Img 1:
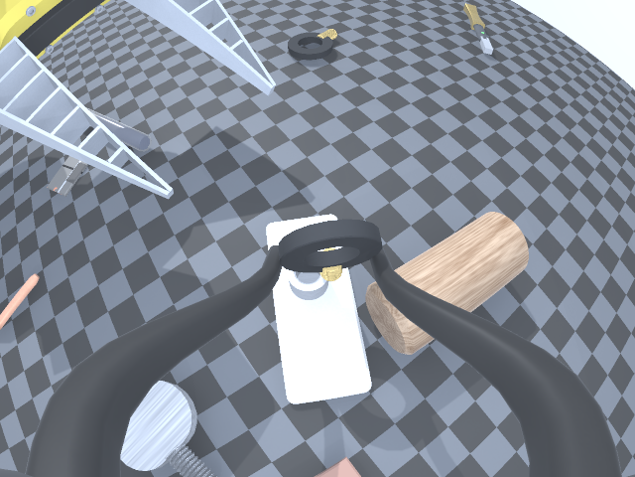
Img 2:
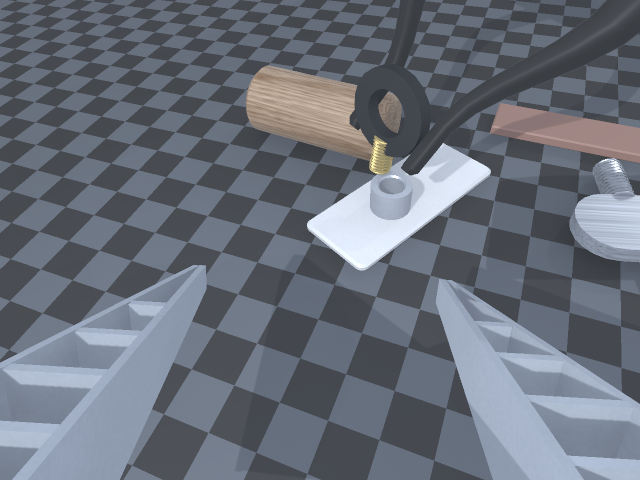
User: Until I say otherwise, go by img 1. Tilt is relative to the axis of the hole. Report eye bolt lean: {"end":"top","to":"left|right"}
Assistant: {"end":"top","to":"left"}

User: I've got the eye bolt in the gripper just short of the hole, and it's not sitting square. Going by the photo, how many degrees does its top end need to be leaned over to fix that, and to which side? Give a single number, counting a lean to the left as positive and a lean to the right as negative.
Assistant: -2°

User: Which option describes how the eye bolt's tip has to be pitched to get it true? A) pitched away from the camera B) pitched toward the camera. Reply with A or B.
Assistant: B

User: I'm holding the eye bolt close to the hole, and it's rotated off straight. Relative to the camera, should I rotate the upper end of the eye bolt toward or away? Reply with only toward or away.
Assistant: away

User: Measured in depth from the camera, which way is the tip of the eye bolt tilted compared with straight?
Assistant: Away from the camera

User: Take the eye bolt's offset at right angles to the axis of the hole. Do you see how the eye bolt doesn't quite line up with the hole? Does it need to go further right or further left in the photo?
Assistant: It needs to go further left.

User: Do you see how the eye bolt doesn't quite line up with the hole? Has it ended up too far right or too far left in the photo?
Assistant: It's ended up too far right.

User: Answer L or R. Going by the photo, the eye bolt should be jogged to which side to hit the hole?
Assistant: L

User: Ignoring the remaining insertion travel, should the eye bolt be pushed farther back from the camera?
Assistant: Yes.

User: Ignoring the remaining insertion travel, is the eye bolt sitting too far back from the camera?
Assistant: No.
